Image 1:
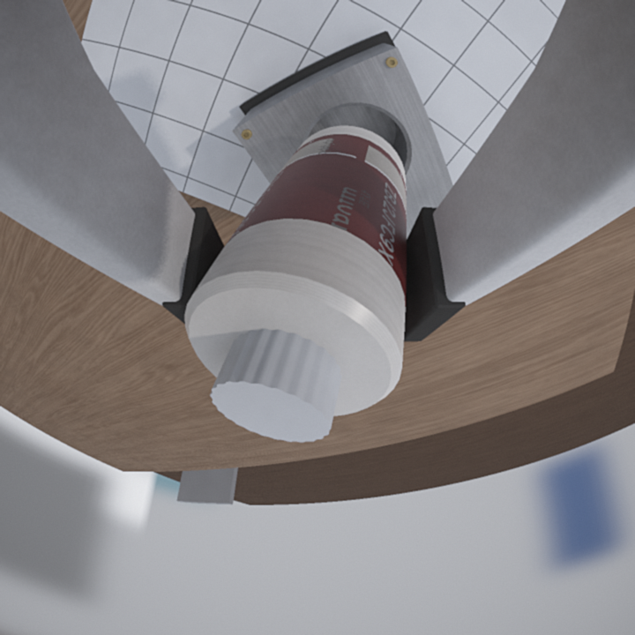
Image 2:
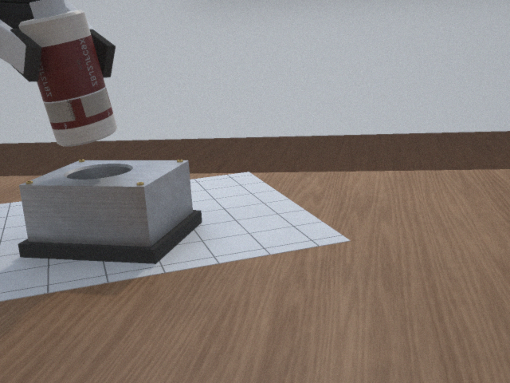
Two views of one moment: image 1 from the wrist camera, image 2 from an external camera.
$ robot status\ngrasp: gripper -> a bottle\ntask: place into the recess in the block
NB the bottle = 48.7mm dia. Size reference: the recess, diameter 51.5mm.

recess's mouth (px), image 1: (356, 155)
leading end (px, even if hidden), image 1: (347, 179)
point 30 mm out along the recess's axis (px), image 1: (361, 180)
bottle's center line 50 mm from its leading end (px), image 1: (325, 244)
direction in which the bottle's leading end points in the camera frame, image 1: [0.21, -0.71, 0.67]
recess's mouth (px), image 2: (98, 171)
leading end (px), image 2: (87, 136)
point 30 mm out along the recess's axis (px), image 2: (94, 134)
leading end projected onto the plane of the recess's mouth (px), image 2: (92, 172)
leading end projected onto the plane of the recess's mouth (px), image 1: (345, 154)
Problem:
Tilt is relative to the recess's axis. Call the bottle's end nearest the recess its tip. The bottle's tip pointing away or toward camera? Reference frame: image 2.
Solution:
away
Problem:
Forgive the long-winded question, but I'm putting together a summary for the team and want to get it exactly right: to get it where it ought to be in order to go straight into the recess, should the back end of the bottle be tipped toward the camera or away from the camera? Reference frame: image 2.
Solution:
Away
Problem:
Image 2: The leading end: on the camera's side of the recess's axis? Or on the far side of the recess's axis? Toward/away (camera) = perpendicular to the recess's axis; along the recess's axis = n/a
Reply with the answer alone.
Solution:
camera's side
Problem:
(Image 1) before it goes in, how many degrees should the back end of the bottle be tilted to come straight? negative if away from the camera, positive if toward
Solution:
-2.8°
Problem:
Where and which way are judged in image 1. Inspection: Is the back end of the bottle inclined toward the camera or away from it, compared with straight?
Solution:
The back end is inclined 2.8° toward the camera.
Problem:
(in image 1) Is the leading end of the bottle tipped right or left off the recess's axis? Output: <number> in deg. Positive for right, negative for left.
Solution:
9.4
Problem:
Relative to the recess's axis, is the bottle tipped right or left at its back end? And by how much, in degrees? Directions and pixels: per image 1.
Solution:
left, 9.4°
